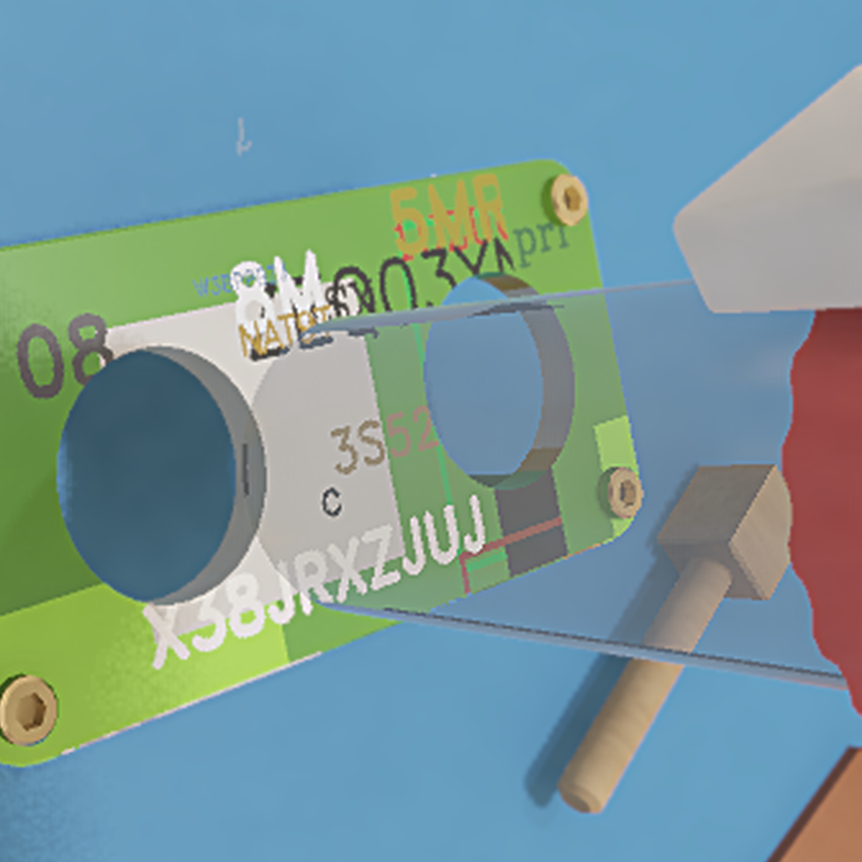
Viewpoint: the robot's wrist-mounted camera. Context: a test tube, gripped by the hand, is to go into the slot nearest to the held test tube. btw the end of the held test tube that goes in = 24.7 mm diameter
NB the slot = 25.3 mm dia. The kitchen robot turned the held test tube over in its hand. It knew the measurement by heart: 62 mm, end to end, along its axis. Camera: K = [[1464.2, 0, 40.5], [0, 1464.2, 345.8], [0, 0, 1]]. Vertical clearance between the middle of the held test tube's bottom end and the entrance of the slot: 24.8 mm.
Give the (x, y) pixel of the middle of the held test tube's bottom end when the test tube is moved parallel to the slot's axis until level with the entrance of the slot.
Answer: x=176, y=467

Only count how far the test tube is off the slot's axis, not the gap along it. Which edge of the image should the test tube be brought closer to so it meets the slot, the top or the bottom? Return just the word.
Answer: bottom

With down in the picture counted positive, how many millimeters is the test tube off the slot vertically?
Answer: -0.7 mm

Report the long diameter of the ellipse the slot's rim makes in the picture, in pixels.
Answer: 259 px

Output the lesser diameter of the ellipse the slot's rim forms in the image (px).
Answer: 208 px

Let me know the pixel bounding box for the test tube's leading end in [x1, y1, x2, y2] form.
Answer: [247, 331, 451, 595]

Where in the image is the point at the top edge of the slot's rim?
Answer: x=162, y=345

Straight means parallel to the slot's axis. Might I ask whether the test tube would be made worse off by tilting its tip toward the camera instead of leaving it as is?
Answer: No

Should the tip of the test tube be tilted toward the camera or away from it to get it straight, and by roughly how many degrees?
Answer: Toward the camera, 2°

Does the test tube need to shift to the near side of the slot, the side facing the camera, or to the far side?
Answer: near

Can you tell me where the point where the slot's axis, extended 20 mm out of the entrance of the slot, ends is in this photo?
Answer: x=304, y=471

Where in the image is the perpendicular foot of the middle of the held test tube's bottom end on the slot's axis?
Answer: x=342, y=471

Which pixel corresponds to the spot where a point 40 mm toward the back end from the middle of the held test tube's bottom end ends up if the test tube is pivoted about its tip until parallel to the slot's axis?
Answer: x=817, y=451

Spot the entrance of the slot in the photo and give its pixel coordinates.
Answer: x=166, y=474

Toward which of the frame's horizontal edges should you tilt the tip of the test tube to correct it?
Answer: Toward the bottom edge

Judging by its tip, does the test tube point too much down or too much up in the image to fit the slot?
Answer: up

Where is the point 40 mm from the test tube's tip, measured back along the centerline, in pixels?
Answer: x=801, y=472
